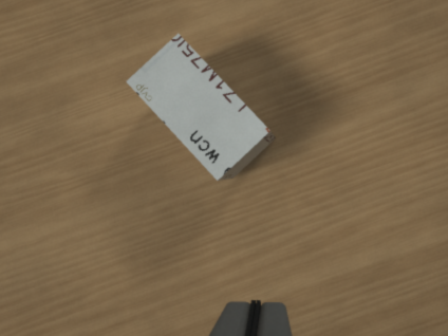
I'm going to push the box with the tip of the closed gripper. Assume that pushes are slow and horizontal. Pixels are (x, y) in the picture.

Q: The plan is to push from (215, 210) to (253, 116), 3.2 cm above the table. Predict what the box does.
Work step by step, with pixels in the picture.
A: In the picture, it goes mostly up.
The center of mass is at (208, 112). Projected to the push's height, it's at (203, 109).
The push's line passes right of the center of mass.
Pushing up, right of the center of mass, turns it counterclockwise.
Answer: It slides, and turns counterclockwise by about 35° (seen from above).
